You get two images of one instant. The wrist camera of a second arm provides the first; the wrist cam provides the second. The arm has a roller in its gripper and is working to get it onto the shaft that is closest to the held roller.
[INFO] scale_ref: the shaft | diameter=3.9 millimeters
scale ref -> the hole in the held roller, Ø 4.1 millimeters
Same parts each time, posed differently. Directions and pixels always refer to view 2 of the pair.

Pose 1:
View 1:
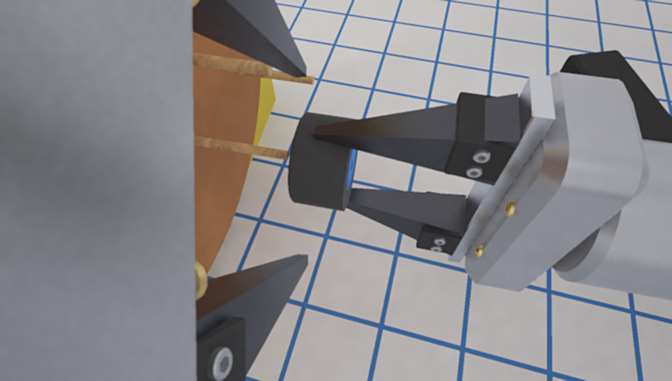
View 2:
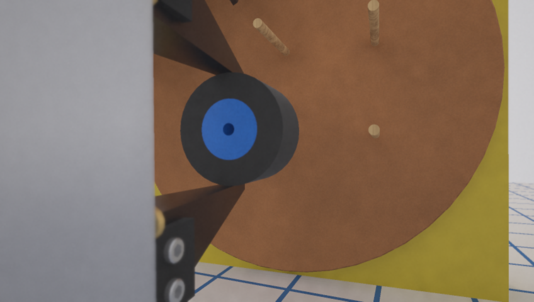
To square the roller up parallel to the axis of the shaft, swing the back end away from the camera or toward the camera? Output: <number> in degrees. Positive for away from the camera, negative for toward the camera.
0.0
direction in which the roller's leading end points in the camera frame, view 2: [0.34, -0.01, 0.94]

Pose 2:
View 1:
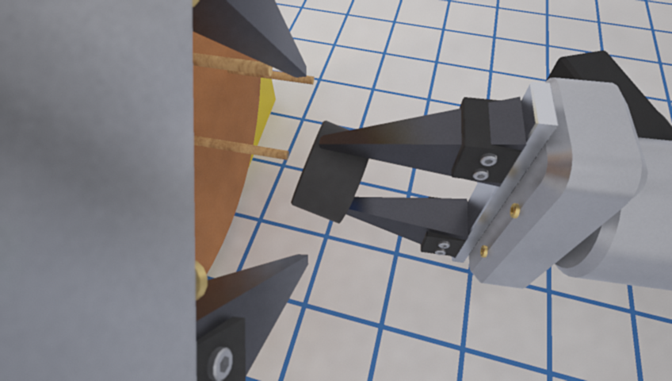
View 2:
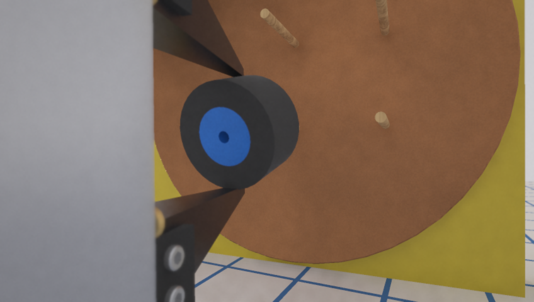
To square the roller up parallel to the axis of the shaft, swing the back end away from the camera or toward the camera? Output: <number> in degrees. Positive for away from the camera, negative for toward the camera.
-1.8
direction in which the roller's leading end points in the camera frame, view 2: [0.45, -0.28, 0.85]

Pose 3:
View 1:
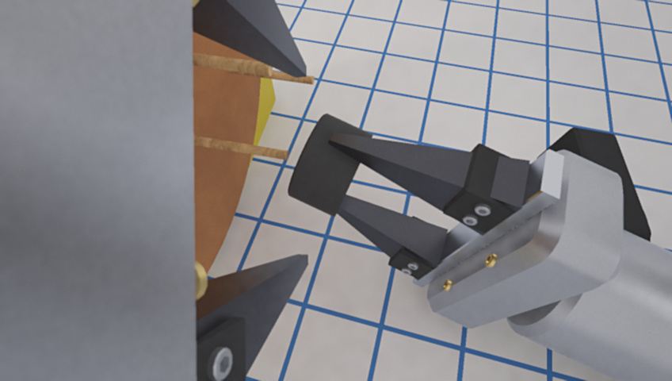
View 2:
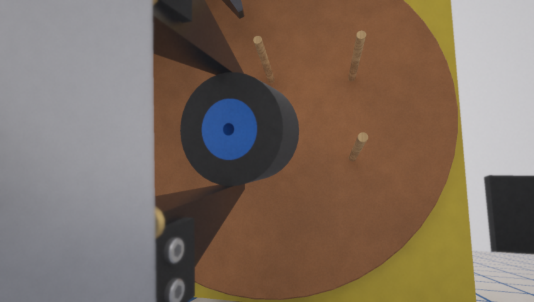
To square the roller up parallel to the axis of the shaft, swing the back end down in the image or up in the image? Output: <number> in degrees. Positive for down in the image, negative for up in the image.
-12.5
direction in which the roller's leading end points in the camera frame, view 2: [0.34, -0.01, 0.94]
